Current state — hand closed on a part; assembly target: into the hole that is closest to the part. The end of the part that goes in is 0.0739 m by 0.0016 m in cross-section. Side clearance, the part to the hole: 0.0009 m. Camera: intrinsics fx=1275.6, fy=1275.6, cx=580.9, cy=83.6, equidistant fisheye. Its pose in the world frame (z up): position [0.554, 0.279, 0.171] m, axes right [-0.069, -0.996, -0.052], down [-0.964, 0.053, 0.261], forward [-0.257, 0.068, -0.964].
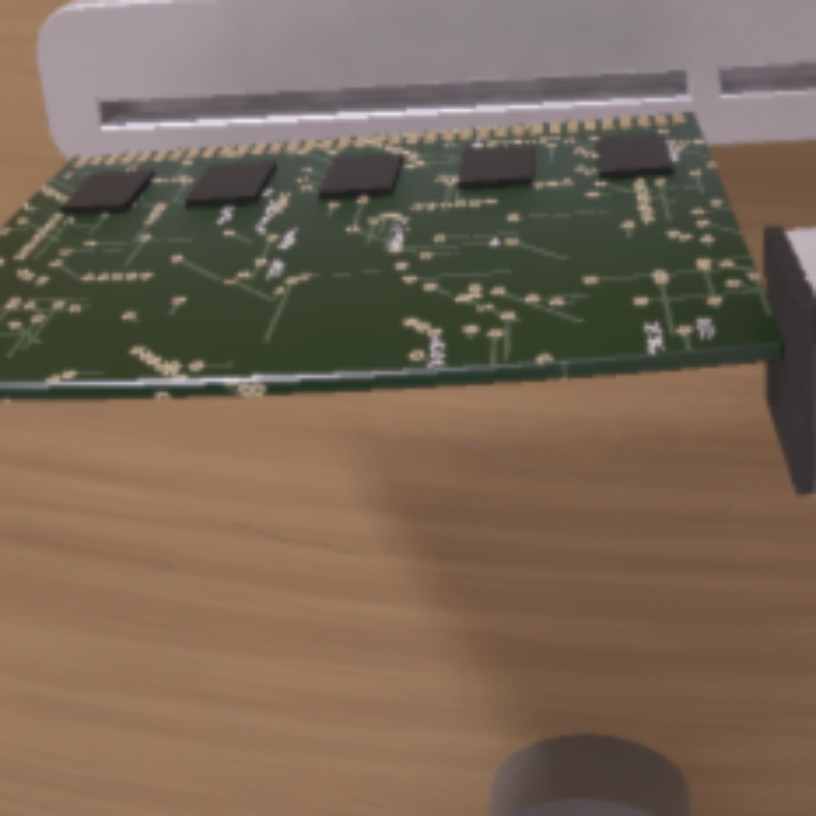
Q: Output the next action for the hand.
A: Swing the part's tail end 5° to the left, pivoting on its leading end. Shift the part 1.5 mm to the left and 1.9 mm toward the top of the picture. Then guide it straight in.

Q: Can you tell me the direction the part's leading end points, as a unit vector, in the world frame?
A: [0.01, 0.08, -1.00]

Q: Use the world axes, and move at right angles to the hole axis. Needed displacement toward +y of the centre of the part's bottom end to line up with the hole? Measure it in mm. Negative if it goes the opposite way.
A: 1.4

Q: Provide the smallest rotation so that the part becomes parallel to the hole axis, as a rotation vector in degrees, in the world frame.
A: [-5, 1, 0]

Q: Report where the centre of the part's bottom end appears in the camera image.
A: (373, 141)

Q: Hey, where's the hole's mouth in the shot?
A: (378, 100)

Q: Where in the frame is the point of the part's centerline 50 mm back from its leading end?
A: (296, 339)

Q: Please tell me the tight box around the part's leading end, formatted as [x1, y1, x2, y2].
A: [85, 112, 681, 167]

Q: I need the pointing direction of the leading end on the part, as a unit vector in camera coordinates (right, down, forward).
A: [-0.03, -0.27, 0.96]

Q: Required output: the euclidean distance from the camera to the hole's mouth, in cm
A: 15.7 cm

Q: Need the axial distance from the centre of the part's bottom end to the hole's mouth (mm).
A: 10.7 mm

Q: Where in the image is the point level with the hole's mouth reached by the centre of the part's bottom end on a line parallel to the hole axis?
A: (391, 115)
